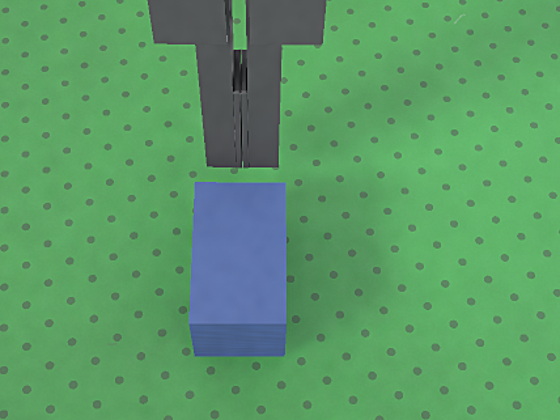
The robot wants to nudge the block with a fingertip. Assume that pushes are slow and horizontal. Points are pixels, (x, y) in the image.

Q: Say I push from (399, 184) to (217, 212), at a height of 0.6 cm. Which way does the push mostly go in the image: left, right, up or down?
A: left

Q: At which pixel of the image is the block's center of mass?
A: (239, 269)

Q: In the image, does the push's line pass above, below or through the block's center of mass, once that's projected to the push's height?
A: Above it

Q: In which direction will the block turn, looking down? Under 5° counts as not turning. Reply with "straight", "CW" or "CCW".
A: CCW
